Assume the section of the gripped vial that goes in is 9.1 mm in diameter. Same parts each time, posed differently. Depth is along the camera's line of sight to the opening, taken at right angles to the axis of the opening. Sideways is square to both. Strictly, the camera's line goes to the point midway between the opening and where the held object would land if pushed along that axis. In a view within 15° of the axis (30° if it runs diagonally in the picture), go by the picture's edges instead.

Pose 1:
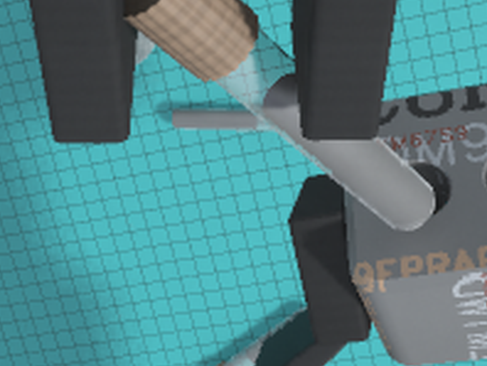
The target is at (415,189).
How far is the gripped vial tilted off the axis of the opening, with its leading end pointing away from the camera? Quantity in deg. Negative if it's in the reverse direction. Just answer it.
-7
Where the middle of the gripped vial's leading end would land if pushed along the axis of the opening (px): (413,213)
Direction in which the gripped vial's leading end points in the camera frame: [0.62, 0.48, 0.61]

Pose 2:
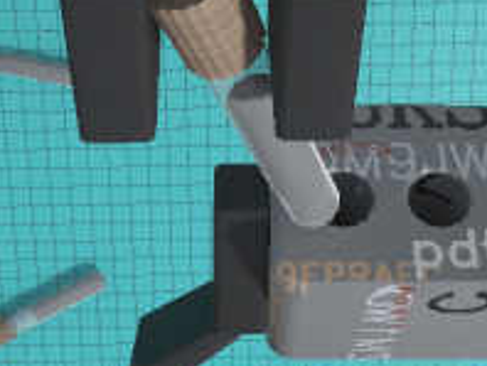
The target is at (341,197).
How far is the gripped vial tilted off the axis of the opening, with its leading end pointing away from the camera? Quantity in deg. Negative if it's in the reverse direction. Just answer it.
5
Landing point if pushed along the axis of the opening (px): (313,208)
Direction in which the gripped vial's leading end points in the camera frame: [0.31, 0.49, 0.82]

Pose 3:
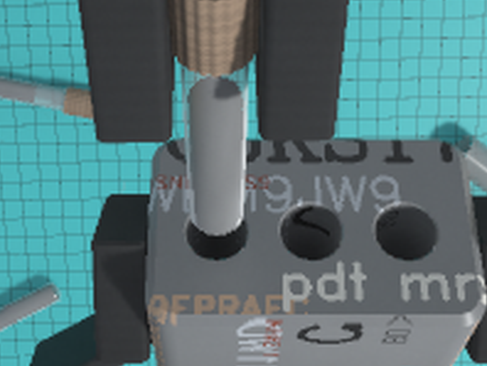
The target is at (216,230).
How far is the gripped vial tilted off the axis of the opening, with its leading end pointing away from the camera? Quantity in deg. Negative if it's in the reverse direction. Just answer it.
0
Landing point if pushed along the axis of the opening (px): (216,230)
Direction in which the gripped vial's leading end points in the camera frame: [0.00, 0.52, 0.85]

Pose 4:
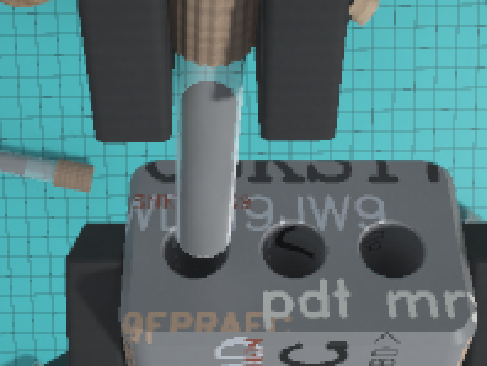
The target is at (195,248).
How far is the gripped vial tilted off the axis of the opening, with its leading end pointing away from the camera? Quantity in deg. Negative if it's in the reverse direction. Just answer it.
0
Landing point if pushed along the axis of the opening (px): (203,245)
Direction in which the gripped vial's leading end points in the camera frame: [-0.04, 0.62, 0.78]

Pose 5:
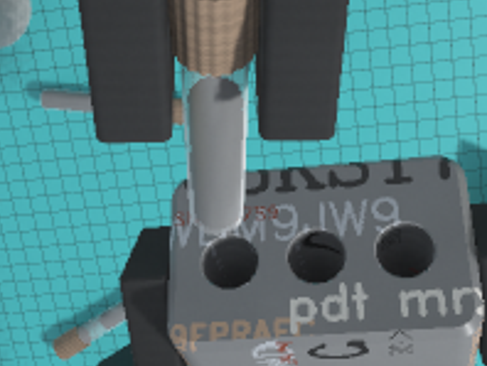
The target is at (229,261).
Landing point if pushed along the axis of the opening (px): (238,266)
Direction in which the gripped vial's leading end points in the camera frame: [0.00, 0.52, 0.85]

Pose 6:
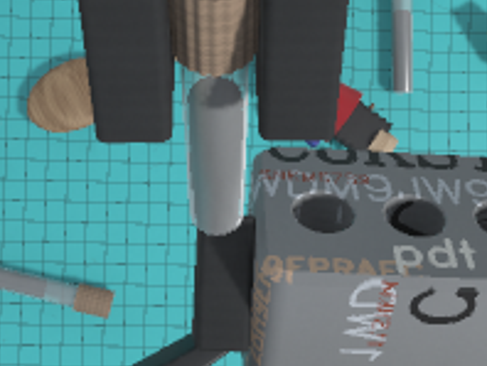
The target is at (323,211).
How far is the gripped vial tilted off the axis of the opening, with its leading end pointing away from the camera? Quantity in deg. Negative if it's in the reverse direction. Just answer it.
22
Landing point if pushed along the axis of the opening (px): (215,231)
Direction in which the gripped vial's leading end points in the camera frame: [0.00, 0.52, 0.85]

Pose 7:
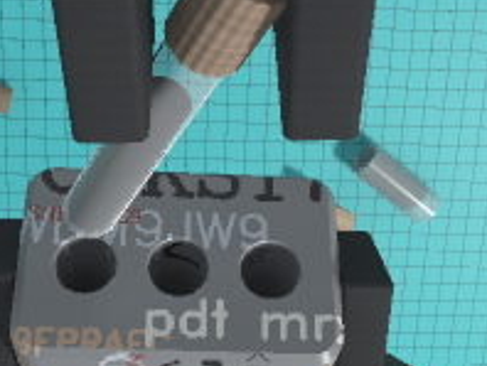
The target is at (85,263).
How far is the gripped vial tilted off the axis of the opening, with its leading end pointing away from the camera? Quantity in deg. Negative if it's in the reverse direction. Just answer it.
-1
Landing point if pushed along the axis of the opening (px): (91,254)
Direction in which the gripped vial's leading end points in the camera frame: [-0.42, 0.52, 0.74]

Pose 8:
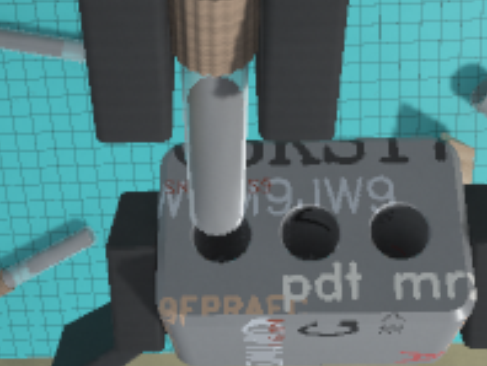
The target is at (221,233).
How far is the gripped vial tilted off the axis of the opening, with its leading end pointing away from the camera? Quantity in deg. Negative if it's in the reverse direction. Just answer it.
-5
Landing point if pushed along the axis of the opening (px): (222,248)
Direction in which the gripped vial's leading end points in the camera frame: [0.00, 0.52, 0.85]
